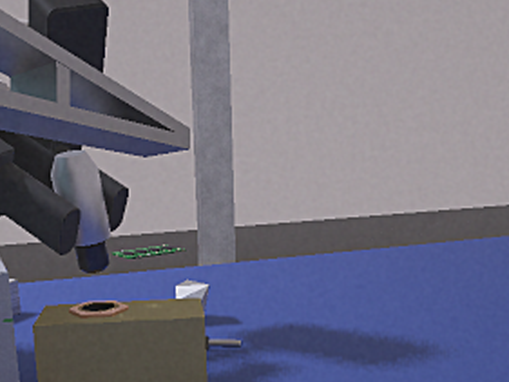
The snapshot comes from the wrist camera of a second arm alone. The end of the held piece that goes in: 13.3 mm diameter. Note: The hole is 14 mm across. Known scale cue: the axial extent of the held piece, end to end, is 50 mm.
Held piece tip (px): [95, 269]
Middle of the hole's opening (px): [98, 307]
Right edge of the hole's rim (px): [115, 305]
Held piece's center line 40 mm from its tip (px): [75, 177]
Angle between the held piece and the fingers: 62°
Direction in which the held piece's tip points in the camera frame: [0.12, 0.91, 0.40]
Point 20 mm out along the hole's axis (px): [95, 260]
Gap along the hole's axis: 14.8 mm
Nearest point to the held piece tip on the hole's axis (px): [96, 272]
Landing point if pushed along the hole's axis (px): [97, 303]

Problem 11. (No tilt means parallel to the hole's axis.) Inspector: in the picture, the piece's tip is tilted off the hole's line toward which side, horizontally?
Right

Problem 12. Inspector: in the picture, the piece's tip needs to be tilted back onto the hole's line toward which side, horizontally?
Left

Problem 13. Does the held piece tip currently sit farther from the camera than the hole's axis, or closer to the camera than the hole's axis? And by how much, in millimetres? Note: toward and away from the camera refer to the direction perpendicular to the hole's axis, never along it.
Hard to tell from this view: probably between 2.0 mm farther and 16.0 mm farther. I'd look again from closer, or from another side.

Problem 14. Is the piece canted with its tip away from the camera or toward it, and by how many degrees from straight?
Tip away from the camera, 8°

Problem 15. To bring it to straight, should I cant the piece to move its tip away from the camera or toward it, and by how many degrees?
Tip toward the camera, 8°
